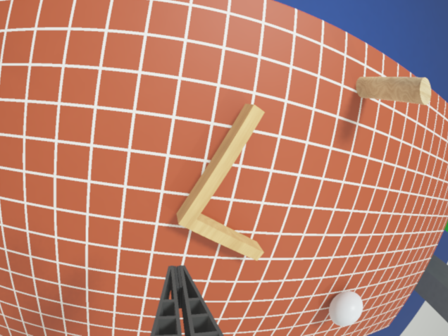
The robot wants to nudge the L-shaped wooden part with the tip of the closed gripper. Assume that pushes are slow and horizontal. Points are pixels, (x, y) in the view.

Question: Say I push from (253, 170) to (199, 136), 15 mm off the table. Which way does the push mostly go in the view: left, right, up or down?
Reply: left

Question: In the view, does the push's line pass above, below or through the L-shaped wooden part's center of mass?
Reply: Above it

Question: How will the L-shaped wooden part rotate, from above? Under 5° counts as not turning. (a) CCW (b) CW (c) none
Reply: a
